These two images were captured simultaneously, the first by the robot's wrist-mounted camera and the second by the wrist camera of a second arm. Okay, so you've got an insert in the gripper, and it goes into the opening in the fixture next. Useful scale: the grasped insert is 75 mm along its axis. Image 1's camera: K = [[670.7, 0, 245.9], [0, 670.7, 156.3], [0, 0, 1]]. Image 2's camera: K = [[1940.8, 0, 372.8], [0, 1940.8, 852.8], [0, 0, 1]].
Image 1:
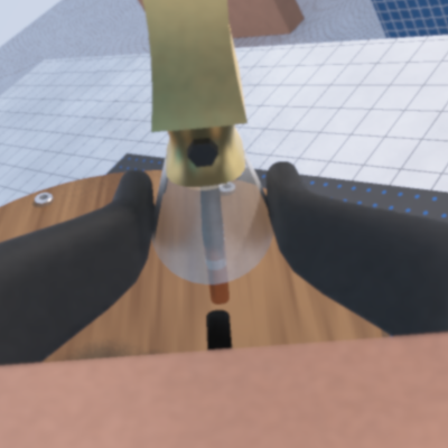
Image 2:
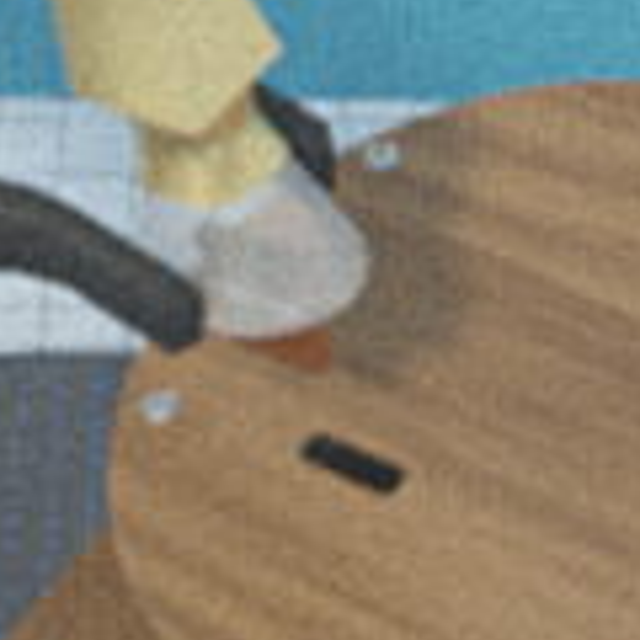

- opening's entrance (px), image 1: (219, 337)
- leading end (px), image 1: (218, 276)
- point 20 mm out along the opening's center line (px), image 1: (215, 266)
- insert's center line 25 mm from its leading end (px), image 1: (207, 174)
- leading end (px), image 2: (285, 351)
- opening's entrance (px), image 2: (352, 463)
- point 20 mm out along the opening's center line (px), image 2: (312, 360)
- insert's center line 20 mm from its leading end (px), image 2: (235, 225)
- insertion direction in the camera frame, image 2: [0.24, 0.47, 0.85]
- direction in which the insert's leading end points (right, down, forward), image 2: [0.26, 0.53, 0.81]
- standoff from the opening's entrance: 20.5 mm
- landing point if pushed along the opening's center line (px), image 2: (328, 457)
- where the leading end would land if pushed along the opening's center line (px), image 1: (222, 350)
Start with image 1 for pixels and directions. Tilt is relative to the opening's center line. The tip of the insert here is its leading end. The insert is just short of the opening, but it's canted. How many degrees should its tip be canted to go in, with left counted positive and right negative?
+2°
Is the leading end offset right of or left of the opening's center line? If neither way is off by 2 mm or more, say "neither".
neither
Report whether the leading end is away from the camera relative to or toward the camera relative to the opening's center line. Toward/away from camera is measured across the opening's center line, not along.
toward
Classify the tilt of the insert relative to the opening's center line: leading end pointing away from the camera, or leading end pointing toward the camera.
away
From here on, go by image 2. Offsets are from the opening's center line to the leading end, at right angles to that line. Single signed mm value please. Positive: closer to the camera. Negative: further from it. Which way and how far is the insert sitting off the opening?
-2.7
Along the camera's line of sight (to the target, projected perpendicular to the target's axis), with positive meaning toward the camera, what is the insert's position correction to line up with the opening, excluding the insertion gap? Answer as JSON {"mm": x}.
{"mm": 2.7}
